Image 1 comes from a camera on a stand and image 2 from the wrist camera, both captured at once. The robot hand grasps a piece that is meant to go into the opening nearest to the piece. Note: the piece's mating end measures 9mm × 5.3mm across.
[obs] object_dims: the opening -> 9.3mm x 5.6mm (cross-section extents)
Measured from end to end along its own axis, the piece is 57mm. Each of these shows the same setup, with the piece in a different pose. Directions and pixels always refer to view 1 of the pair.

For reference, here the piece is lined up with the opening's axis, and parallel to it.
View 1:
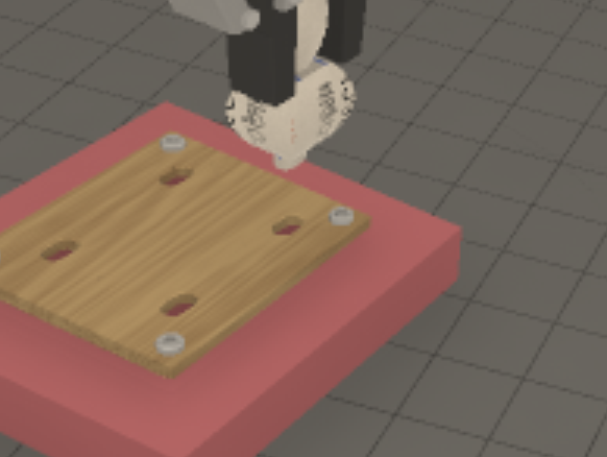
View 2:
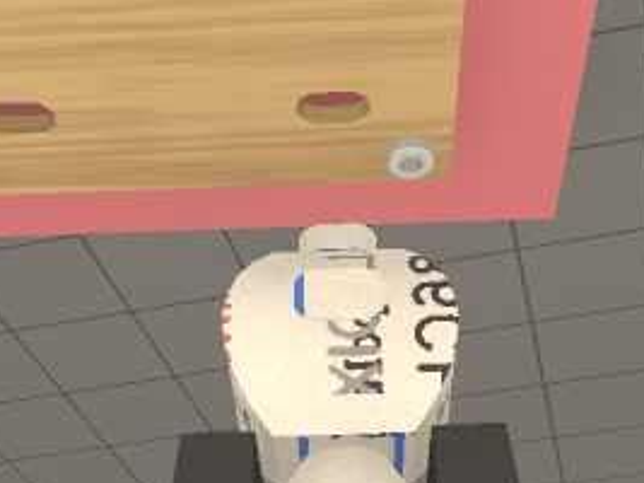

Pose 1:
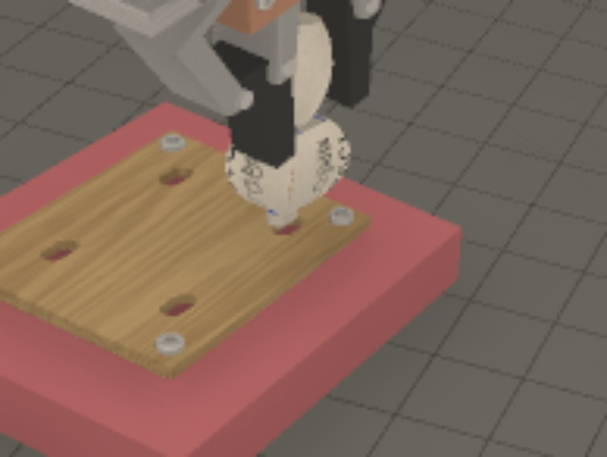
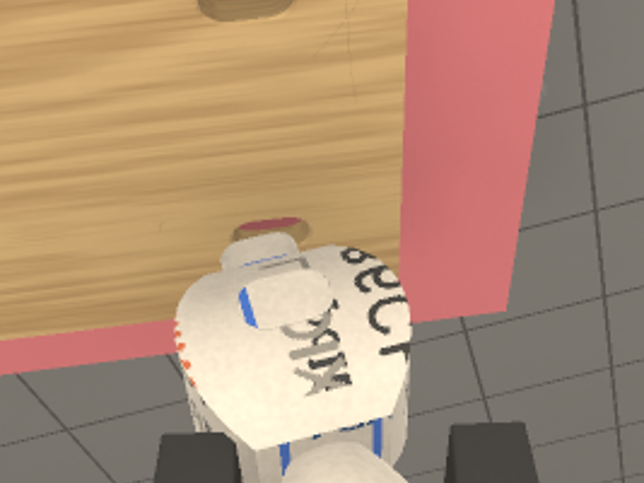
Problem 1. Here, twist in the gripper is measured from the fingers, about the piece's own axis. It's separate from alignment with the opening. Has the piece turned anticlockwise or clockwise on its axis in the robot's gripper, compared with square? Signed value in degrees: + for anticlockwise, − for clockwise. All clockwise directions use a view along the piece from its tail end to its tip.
0

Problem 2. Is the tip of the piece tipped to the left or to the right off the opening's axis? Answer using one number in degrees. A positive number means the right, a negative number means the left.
-4

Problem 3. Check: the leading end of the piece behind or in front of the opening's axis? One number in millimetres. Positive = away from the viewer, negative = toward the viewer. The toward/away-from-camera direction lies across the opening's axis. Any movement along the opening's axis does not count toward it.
-1.0

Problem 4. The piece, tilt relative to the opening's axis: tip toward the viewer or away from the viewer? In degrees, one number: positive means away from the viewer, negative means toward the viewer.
-7

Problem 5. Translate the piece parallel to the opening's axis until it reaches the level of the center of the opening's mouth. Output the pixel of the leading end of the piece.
(281, 227)

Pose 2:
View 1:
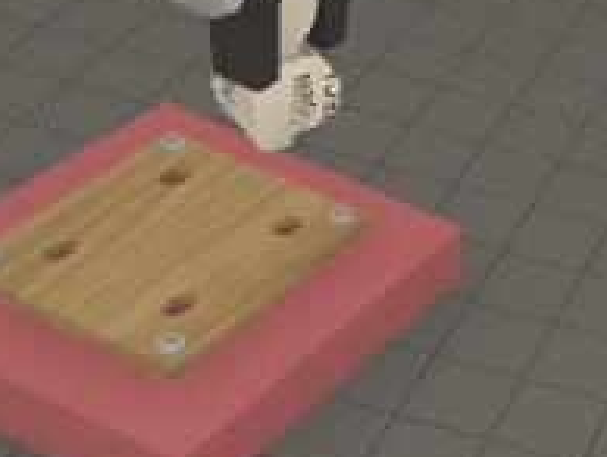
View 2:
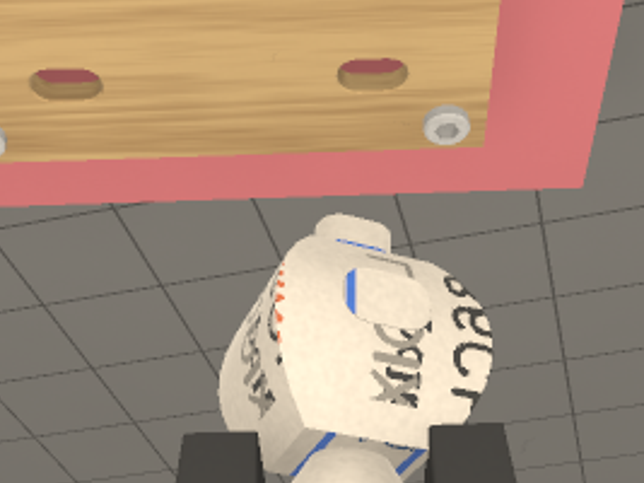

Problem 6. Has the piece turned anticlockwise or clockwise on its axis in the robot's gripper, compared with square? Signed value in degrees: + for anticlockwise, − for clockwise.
-22

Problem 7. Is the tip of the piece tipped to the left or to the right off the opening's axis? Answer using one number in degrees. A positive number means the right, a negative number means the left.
-1

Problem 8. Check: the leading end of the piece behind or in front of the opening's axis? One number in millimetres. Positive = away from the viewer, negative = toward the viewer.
-1.3

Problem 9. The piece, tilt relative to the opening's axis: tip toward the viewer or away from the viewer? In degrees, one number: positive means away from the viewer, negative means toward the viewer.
+4

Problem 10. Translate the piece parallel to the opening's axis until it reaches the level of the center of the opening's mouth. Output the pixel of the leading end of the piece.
(272, 228)

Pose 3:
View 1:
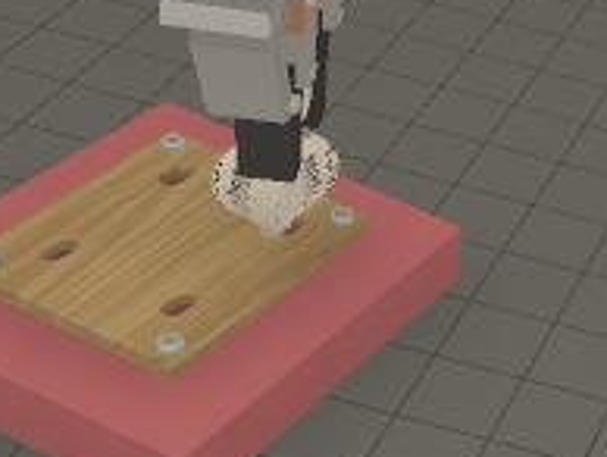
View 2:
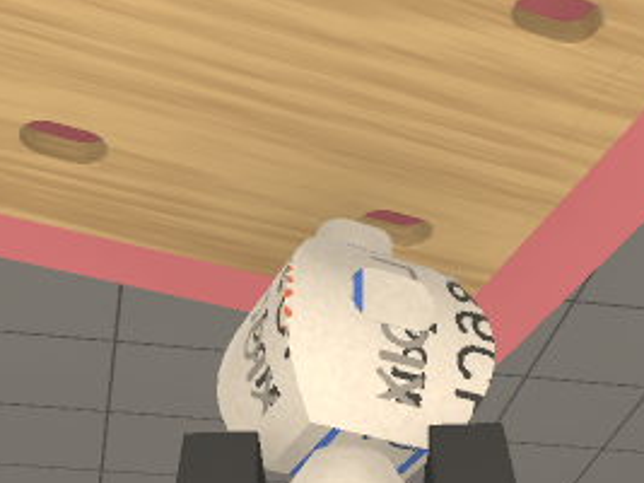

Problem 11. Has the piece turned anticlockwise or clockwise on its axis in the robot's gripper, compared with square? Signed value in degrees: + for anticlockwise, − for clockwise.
-26

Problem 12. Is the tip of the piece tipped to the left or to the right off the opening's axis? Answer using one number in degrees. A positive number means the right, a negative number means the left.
0

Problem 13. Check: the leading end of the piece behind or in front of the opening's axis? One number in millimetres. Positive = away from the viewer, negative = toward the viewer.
-4.2

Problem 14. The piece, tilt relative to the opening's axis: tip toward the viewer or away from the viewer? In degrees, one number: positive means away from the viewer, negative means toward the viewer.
+3

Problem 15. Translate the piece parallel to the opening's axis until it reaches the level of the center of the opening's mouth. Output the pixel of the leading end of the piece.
(275, 234)

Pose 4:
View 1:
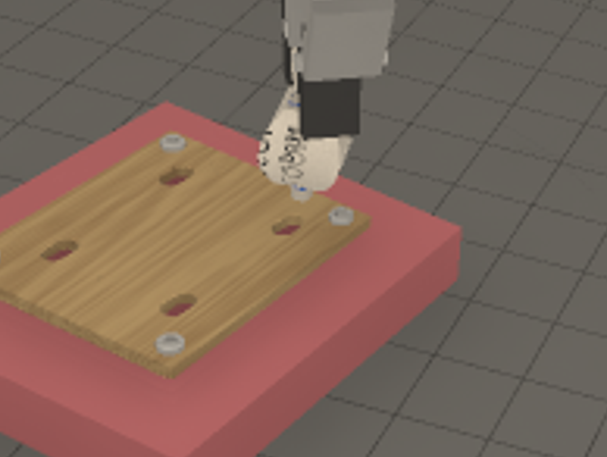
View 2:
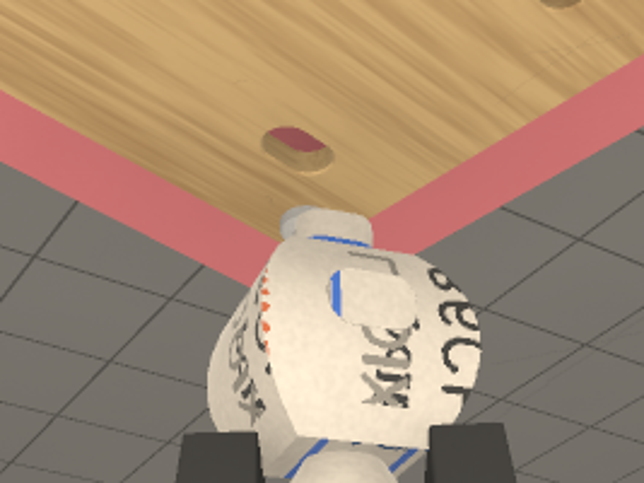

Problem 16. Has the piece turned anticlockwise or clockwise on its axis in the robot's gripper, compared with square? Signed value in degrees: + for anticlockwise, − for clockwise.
-22

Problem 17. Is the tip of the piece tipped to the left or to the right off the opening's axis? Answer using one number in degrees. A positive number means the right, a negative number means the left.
-5

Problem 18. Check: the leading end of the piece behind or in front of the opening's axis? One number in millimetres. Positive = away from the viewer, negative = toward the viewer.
+4.3

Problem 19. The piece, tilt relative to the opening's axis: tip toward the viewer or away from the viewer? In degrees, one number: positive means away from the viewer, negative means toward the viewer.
-1

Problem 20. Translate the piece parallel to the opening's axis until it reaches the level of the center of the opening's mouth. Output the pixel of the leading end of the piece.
(301, 214)
